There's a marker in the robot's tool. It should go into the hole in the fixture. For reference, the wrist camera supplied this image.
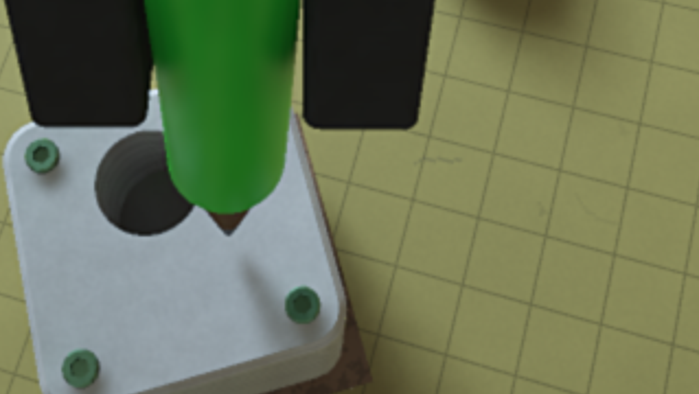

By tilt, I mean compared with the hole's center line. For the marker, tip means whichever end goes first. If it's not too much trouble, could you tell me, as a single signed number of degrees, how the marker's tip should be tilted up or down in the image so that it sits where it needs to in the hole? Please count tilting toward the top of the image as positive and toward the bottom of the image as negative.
+6°
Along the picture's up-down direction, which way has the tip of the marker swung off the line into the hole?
Downward
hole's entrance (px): (148, 182)
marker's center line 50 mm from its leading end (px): (225, 66)
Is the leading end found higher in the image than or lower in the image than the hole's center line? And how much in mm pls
lower, 7 mm
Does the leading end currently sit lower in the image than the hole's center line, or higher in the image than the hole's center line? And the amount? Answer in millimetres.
lower, 7 mm
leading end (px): (228, 231)
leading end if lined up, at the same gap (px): (146, 178)
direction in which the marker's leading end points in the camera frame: [-0.05, 0.51, 0.86]
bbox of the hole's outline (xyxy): [94, 130, 201, 235]
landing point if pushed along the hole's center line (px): (229, 234)
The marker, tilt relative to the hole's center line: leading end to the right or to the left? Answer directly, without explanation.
left
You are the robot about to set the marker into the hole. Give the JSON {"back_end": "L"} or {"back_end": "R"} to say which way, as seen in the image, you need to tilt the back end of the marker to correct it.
{"back_end": "L"}
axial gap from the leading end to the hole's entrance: 2 mm
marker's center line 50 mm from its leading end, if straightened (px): (188, 119)
